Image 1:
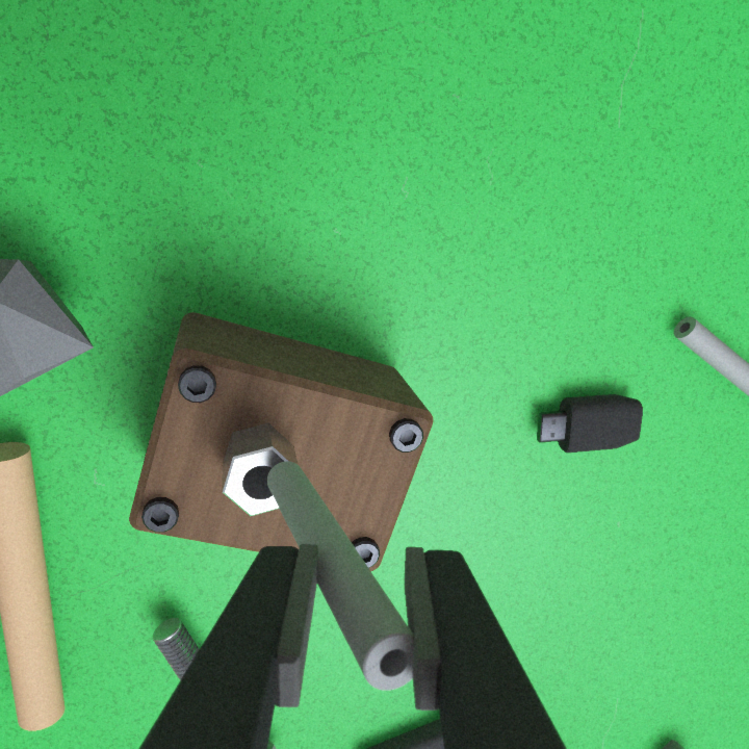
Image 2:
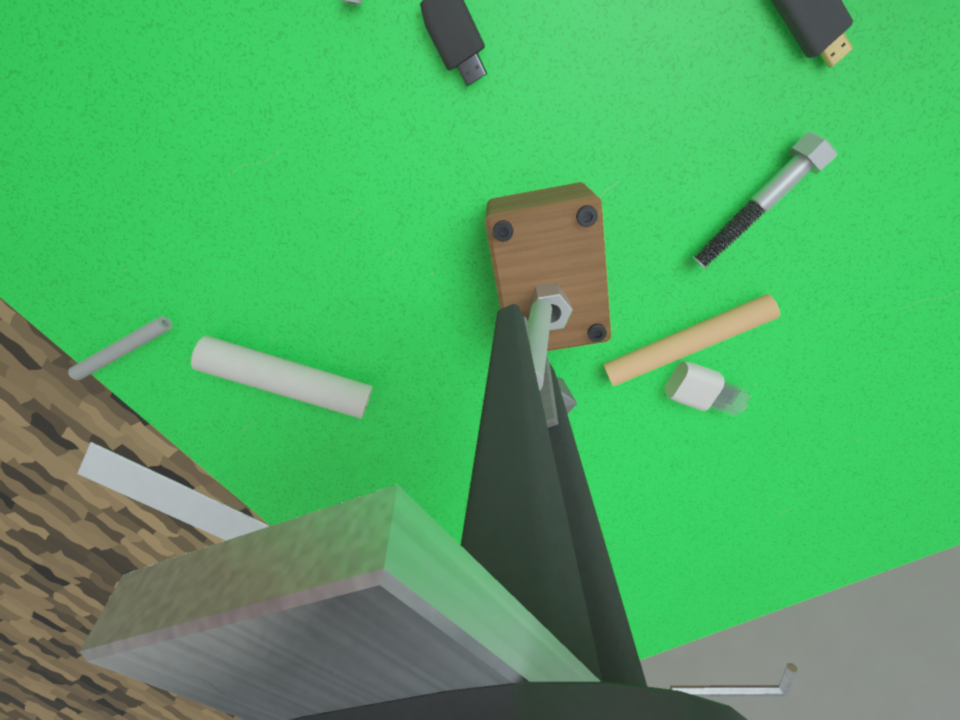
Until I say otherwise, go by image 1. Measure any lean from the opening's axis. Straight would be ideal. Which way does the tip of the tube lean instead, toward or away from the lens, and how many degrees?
Away from the lens, 5°
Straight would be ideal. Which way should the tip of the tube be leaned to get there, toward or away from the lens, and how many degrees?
Toward the lens, 5°
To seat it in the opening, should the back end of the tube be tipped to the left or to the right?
left
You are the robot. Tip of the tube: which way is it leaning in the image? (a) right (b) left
b
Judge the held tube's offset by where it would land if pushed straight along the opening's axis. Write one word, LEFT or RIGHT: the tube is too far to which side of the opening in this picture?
RIGHT
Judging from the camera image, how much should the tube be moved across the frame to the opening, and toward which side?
4.3 mm toward the left
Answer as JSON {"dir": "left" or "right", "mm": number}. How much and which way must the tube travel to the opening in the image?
{"dir": "left", "mm": 4.3}
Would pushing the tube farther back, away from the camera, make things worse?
No
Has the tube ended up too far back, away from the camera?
No
